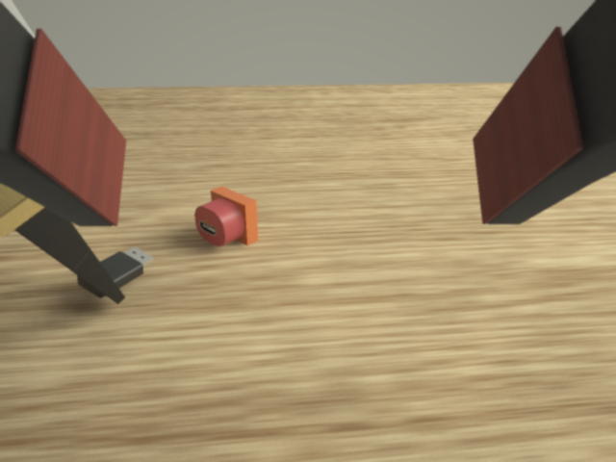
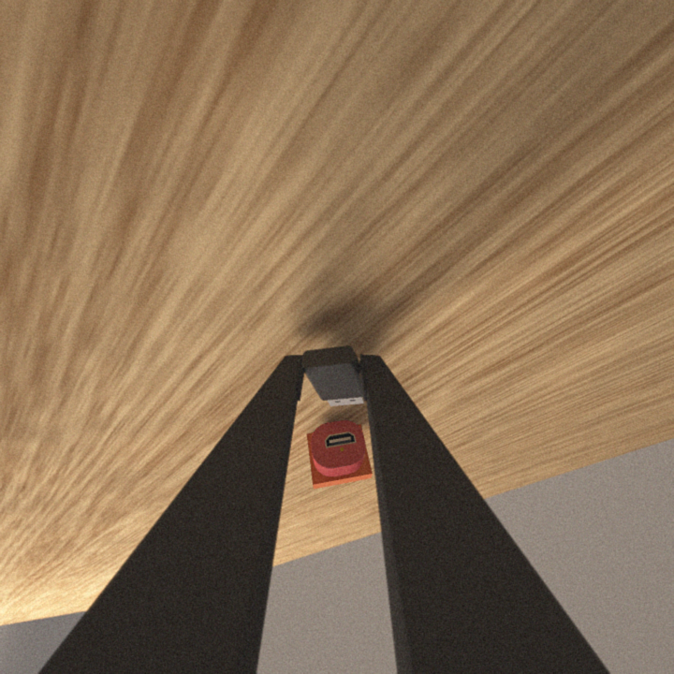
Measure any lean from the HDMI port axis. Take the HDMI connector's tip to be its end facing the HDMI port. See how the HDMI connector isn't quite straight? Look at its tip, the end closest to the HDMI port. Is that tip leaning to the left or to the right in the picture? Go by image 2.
Right
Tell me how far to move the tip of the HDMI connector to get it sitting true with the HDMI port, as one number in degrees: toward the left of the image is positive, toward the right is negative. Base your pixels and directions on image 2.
11°
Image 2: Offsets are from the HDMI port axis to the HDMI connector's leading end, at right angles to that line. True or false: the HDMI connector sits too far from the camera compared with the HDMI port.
True
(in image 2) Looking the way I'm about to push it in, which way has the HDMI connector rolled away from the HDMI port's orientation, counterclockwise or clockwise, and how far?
Clockwise, 10°.
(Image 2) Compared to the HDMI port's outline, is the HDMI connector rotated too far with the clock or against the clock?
with
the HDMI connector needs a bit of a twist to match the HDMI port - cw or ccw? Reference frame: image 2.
ccw
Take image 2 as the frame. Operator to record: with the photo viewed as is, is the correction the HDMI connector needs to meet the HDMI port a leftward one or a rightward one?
Leftward
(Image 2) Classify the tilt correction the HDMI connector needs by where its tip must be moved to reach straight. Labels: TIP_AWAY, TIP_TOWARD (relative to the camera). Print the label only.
TIP_TOWARD
